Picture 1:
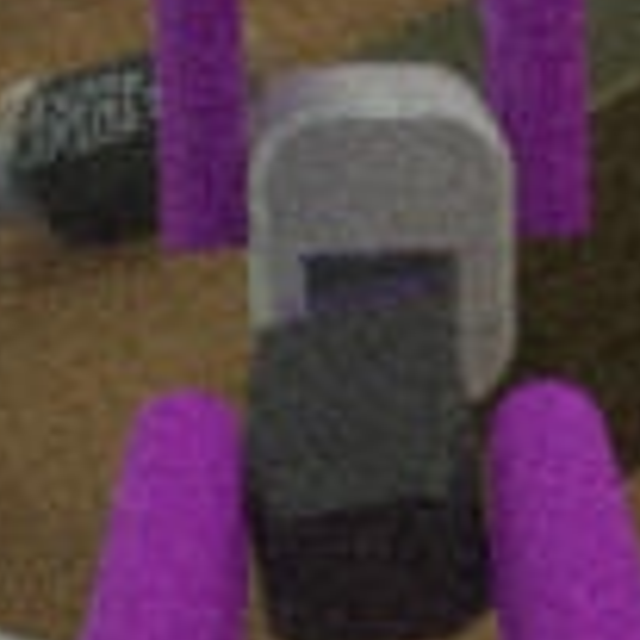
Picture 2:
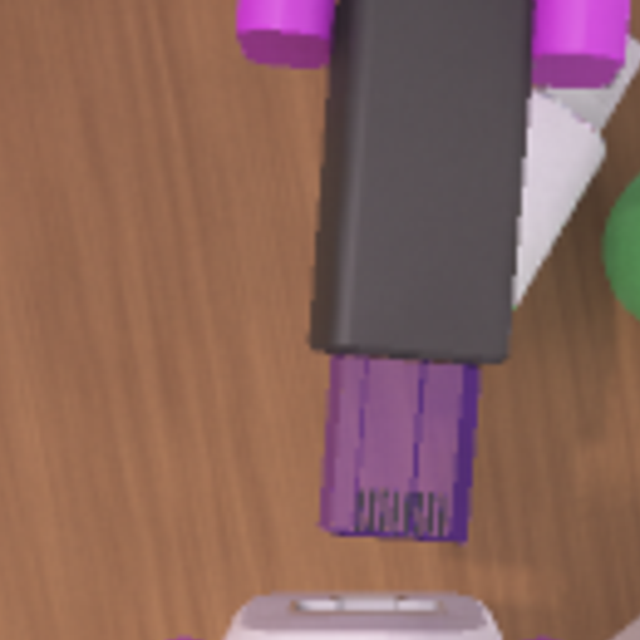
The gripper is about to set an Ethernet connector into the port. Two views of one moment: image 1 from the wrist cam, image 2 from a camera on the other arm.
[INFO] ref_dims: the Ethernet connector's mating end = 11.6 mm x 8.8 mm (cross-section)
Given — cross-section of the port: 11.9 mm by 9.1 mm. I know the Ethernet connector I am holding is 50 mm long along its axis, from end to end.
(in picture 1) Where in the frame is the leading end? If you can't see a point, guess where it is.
(363, 325)
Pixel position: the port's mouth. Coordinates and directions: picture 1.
(382, 297)
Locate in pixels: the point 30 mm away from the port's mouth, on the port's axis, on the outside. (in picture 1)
(419, 416)
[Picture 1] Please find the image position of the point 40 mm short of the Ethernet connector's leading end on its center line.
(368, 518)
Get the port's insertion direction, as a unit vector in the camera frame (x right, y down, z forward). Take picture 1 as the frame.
[-0.09, -0.27, 0.96]
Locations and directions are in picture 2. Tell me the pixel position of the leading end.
(391, 535)
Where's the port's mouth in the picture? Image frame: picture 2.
(367, 606)
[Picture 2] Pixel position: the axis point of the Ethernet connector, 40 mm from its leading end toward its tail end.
(428, 55)
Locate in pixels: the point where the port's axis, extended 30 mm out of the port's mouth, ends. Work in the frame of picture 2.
(367, 248)
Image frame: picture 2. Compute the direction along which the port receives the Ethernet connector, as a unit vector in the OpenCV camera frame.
[0.00, 0.99, 0.11]
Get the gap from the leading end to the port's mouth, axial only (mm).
6.0 mm
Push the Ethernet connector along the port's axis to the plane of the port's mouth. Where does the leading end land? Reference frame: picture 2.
(391, 605)
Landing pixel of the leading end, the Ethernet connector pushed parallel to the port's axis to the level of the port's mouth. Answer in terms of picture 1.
(358, 303)
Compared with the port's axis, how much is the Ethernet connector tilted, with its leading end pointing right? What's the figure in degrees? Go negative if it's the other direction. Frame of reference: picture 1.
4.5
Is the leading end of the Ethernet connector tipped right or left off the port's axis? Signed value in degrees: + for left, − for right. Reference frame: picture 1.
-4.5
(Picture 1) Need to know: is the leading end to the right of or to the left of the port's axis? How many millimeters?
left, 2.1 mm
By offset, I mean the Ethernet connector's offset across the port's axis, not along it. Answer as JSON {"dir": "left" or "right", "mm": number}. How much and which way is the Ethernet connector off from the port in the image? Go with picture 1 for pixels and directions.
{"dir": "left", "mm": 2.1}
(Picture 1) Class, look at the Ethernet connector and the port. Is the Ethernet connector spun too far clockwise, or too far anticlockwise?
anticlockwise
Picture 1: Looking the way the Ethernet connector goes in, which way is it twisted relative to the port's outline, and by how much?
Counterclockwise, 9.9°
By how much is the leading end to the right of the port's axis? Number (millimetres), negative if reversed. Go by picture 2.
2.1
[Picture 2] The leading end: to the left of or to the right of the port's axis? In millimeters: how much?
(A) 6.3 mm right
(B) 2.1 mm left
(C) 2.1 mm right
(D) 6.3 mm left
C
